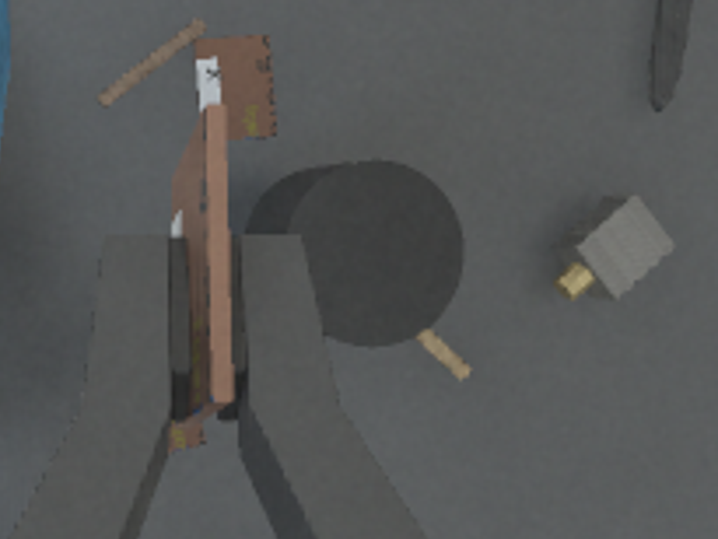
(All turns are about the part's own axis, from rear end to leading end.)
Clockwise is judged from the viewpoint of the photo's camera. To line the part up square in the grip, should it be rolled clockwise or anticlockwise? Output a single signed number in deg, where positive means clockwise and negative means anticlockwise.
-6.4
